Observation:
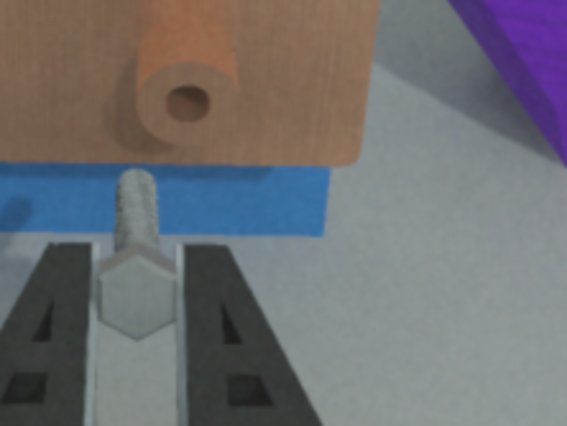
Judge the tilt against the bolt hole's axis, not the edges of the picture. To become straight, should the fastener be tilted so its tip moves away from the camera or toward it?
It should be tilted so its tip moves toward the camera.
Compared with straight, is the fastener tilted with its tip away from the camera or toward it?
It's tilted with its tip away from the camera.
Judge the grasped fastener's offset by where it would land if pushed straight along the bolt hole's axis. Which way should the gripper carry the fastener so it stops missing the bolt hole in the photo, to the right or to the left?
It should carry it to the right.
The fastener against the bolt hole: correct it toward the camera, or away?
toward the camera
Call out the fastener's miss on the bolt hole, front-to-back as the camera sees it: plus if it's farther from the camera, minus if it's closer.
+4 mm
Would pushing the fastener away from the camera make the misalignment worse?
Yes
